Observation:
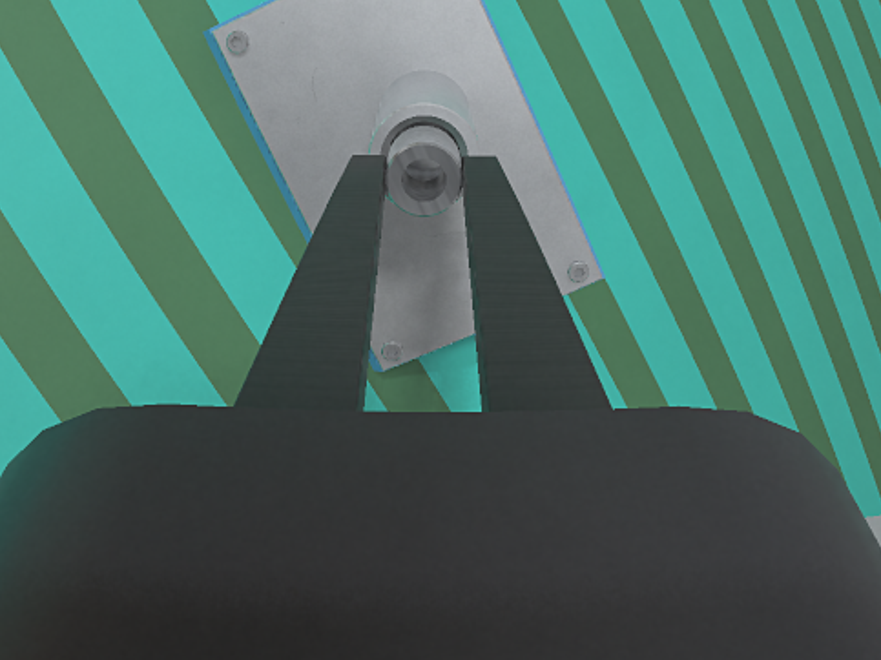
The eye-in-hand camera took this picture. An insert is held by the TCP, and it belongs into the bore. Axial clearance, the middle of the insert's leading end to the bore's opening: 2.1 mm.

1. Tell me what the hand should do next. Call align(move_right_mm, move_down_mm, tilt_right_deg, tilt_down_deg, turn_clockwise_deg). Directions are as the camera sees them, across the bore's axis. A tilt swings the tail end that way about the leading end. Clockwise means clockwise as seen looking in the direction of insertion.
align(0.0, 0.0, 0, 0, 0)
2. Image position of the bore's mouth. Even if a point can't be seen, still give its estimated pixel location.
(424, 158)
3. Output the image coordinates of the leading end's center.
(424, 161)
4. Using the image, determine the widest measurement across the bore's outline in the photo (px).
73 px
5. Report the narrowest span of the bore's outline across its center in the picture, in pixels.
70 px
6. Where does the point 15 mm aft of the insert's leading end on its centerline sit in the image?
(423, 179)
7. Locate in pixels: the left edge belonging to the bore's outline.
(387, 158)
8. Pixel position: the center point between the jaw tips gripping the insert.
(424, 167)
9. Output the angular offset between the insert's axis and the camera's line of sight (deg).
14.0°
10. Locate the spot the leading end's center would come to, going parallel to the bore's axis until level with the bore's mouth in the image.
(424, 158)
